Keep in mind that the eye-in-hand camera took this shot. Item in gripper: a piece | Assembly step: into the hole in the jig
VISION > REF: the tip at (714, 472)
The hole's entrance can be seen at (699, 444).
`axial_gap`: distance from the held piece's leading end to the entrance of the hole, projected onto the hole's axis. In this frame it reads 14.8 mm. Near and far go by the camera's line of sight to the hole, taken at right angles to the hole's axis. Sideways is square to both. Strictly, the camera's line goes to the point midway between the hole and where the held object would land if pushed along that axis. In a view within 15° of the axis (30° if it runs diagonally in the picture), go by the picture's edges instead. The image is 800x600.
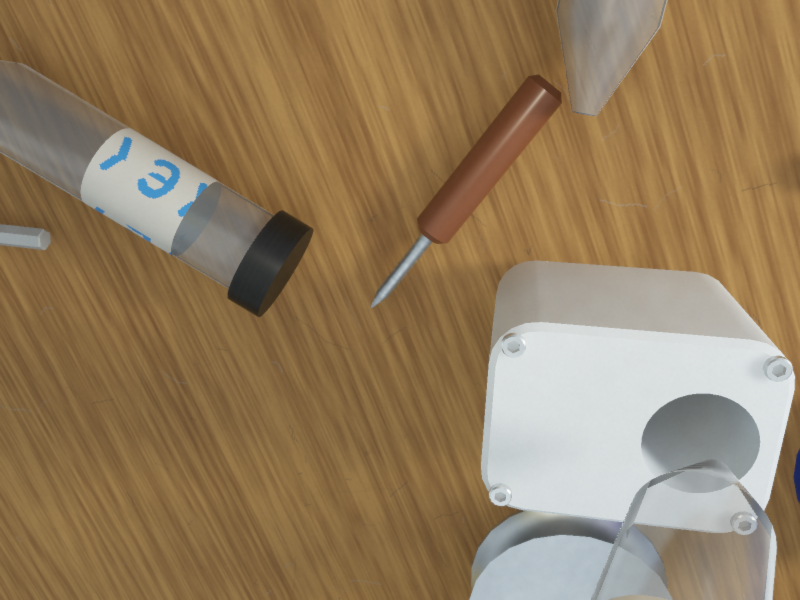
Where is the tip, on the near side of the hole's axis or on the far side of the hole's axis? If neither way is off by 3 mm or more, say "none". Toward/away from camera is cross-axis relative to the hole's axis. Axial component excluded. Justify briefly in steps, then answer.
Tip at (714, 472), hole at (699, 444)
Gap along the axis ≈ 14.8 mm
Pushed straight in, it lands at (698, 438)
Its miss has a component of 6.0 px to the near side
Scale that way ≈ 3.79 px/mm
Offset = 6.0 / 3.79 = 1.6 mm
Final answer: none

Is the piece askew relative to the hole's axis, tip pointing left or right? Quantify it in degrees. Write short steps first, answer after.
Tip at (714, 472)
30 mm back along its center line: (693, 553)
If it were straight, that would be at (756, 565)
The difference has a component of 52.8 px left
At about 5.79 px/mm, that's 52.8 / 5.79 = 9.1 mm
Its rear end leans asin(9.1 / 30) = 18° that way, so its tip points right
Final answer: 18° right

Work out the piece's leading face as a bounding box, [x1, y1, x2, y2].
[698, 459, 730, 486]

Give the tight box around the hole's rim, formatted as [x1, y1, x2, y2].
[641, 393, 760, 493]

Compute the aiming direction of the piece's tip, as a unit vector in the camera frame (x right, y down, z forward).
[0.48, -0.28, 0.83]

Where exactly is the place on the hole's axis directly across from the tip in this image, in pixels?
(715, 479)

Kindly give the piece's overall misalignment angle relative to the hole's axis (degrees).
20
